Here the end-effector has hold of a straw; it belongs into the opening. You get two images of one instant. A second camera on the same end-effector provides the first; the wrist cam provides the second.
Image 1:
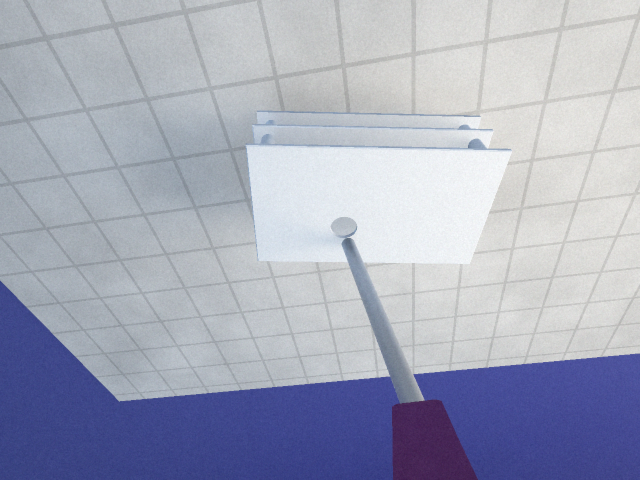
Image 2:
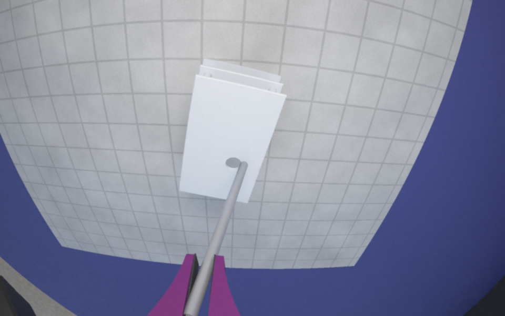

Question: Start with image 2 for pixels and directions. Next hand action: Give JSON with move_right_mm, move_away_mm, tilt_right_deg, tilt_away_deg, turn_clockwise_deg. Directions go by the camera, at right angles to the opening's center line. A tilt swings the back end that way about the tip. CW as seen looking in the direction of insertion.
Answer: {"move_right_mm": -6.8, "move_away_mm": 0.7, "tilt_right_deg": 10, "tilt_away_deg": 9, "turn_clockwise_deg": 0}
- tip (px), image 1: (348, 243)
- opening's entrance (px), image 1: (343, 227)
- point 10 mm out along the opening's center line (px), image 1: (345, 244)
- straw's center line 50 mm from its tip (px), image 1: (382, 329)
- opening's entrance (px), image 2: (233, 163)
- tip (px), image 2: (244, 164)
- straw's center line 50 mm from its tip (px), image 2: (225, 215)
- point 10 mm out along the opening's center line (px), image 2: (232, 173)
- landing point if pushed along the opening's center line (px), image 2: (244, 163)
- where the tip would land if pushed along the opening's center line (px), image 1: (347, 241)

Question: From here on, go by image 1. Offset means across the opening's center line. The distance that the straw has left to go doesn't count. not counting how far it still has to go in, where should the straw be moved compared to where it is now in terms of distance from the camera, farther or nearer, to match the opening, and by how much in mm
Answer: nearer, 6.8 mm
